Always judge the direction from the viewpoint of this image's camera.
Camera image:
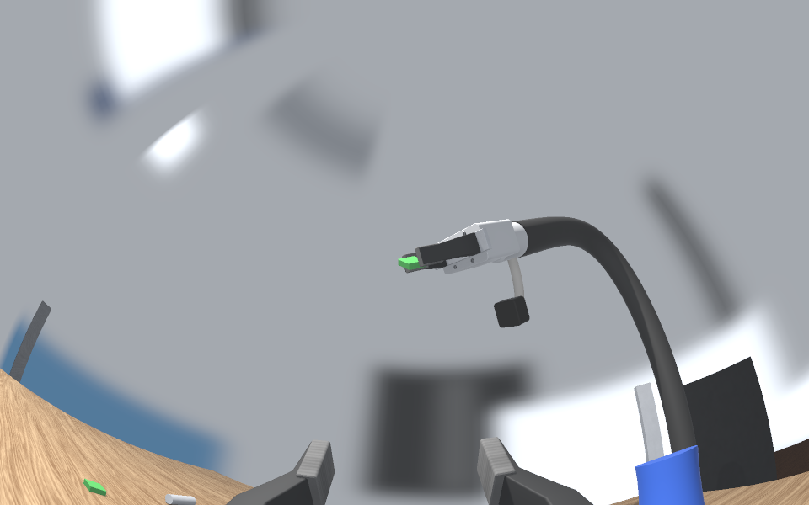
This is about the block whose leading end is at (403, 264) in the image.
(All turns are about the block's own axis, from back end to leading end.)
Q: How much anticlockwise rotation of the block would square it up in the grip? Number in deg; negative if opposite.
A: 26.9
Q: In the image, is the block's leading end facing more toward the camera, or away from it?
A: Toward
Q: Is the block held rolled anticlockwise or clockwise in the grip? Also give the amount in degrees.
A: Clockwise, 26.9 deg
